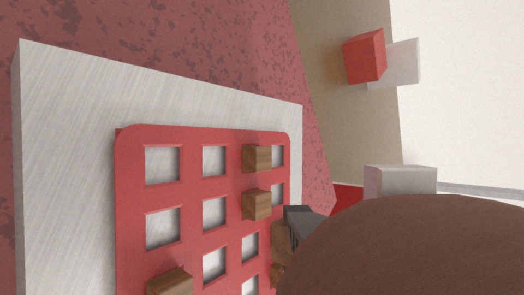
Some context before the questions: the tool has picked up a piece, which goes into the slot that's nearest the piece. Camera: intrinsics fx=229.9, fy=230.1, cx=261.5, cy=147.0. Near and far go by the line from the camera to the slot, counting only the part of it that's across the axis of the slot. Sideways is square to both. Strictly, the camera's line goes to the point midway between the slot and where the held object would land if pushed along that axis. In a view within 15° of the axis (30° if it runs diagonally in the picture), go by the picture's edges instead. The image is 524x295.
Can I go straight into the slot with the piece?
Yes. It's lined up and straight, so guide it straight in.
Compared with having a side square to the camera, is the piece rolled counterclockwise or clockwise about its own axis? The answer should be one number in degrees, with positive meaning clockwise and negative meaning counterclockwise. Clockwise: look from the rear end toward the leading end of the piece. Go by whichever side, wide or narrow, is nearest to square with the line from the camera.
-27
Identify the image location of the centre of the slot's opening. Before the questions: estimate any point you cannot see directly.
(215, 213)
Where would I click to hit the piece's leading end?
(281, 235)
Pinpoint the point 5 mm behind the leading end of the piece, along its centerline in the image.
(288, 237)
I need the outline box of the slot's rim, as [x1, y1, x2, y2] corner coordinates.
[203, 196, 227, 232]
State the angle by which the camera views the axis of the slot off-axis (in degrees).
42
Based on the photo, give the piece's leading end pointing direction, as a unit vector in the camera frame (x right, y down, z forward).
[-0.76, -0.02, 0.65]
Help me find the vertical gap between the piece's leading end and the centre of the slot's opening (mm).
67.0
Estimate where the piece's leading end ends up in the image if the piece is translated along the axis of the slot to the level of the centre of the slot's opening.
(215, 213)
